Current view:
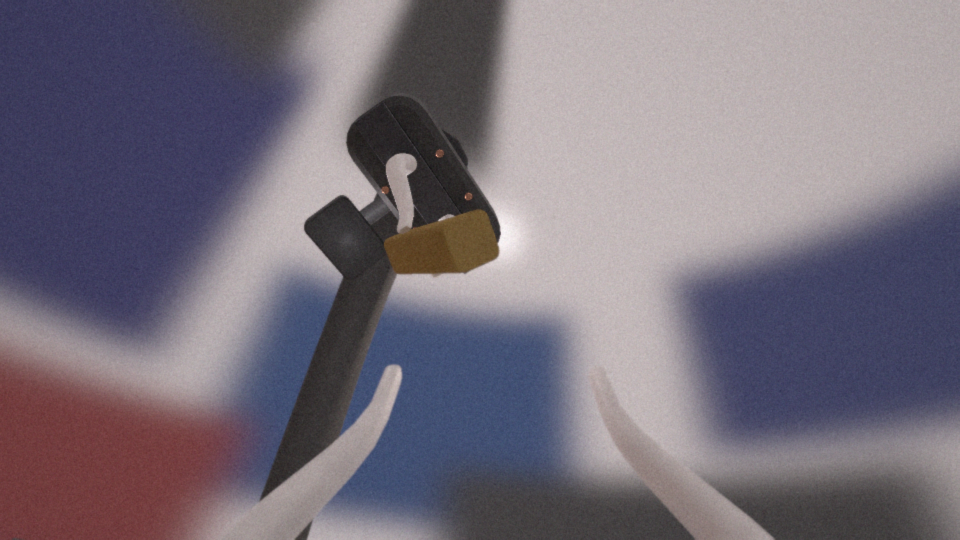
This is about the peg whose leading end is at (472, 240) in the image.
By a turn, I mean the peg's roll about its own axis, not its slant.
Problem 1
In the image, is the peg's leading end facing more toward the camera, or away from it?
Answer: toward

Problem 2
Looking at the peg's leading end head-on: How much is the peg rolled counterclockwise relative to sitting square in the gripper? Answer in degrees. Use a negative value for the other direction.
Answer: -19.2

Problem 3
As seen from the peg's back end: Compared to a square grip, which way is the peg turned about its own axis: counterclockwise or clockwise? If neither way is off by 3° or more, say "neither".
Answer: counterclockwise
